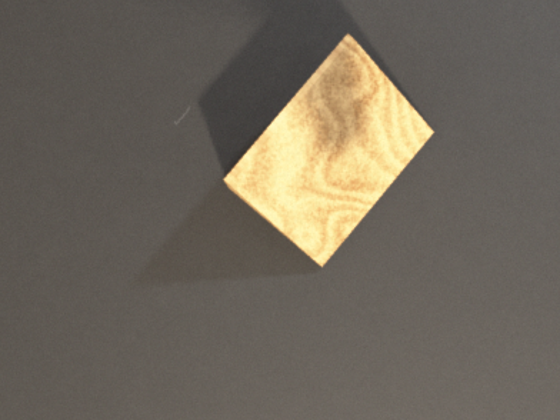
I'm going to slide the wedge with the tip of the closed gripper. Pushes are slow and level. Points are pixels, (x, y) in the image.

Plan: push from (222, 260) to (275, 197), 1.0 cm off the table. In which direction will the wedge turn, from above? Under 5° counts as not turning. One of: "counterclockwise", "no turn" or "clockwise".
no turn
